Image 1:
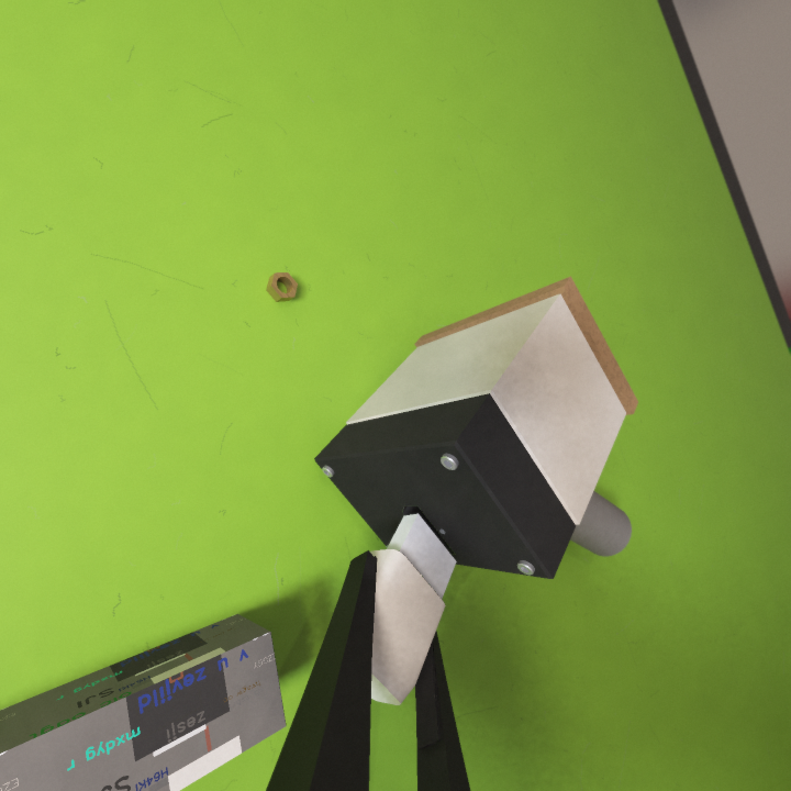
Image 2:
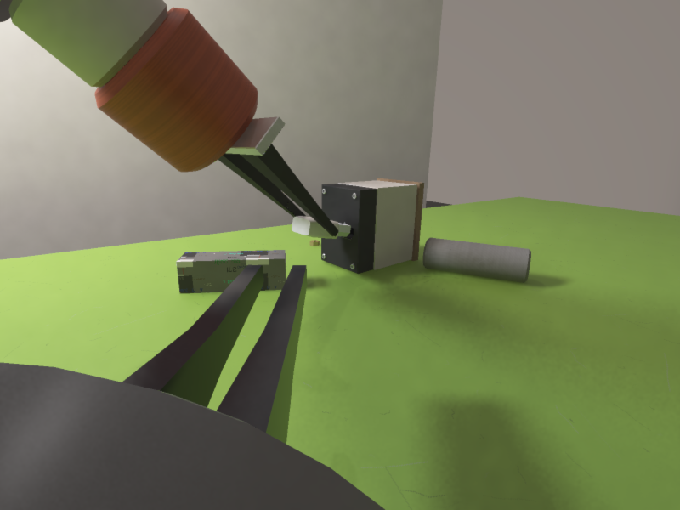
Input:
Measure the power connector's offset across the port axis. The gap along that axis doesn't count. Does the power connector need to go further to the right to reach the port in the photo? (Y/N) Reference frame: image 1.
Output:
N
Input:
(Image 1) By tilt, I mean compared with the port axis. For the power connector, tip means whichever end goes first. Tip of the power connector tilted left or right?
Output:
Left
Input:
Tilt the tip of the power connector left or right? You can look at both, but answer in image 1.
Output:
Right
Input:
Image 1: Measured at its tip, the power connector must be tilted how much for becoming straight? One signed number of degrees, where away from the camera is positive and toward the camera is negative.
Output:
-9°
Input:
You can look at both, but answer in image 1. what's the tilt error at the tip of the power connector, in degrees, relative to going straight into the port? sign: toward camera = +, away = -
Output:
-9°
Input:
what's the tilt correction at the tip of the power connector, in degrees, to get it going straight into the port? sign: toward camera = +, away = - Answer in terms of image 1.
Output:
+9°
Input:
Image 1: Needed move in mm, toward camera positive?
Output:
-2.5 mm
